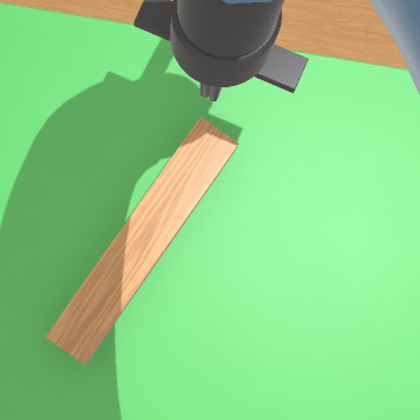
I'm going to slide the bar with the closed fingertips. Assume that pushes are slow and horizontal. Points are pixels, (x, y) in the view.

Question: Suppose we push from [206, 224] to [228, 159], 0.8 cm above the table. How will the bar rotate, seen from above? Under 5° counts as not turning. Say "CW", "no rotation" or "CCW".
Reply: no rotation
